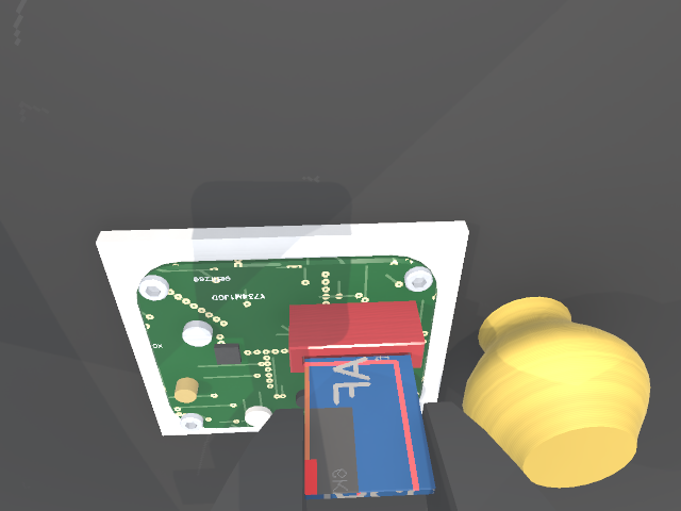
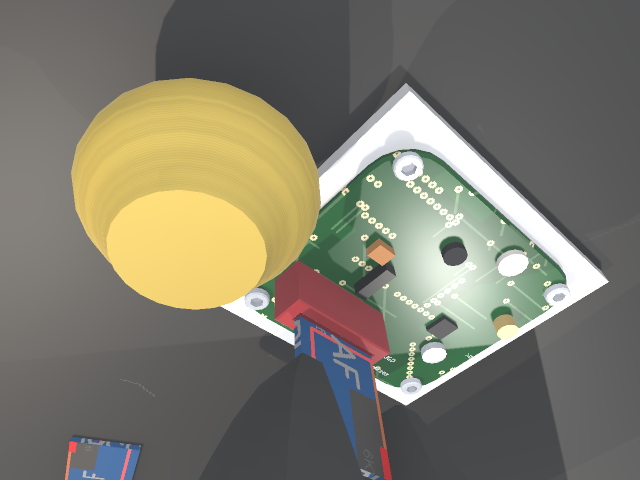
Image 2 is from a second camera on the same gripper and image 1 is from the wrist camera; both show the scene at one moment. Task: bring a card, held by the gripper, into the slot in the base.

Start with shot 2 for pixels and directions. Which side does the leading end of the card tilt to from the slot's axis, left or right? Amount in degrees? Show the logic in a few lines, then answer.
Leading end at (334, 338)
20 mm back along its center line: (341, 411)
If it were straight, that would be at (341, 411)
The difference has a component of 0.4 px right
At about 4.68 px/mm, that's 0.4 / 4.68 = 0.1 mm
Its tail end leans asin(0.1 / 20) = 0° that way
Answer: 0°
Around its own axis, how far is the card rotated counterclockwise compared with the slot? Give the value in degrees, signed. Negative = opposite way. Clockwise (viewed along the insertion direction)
0
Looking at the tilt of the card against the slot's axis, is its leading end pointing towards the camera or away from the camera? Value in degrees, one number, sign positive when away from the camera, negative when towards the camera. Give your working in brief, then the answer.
Leading end at (334, 338)
20 mm back along its center line: (341, 411)
If it were straight, that would be at (341, 411)
The difference has a component of 0.3 px away from the camera
At about 2.64 px/mm, that's 0.3 / 2.64 = 0.1 mm
Its tail end leans asin(0.1 / 20) = 0° that way
Answer: 0
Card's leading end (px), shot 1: (357, 359)
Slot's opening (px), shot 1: (356, 358)
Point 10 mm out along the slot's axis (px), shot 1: (360, 394)
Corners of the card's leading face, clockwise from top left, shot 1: (305, 357), (410, 354), (409, 360), (305, 364)
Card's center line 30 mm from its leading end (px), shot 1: (369, 484)
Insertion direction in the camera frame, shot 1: [-0.05, -0.63, 0.77]
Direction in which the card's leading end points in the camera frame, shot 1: [-0.05, -0.63, 0.78]
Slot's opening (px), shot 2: (334, 338)
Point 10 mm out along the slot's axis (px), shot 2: (338, 371)
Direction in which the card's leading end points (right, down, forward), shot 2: [-0.06, -0.63, 0.77]
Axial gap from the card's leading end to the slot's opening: 0.2 mm
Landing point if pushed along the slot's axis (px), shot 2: (334, 338)
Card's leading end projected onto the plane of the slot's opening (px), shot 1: (357, 358)
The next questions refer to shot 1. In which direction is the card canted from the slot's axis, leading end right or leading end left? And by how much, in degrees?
0°
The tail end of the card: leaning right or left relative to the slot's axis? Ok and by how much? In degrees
0°
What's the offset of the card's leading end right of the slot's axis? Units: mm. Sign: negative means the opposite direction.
0.2
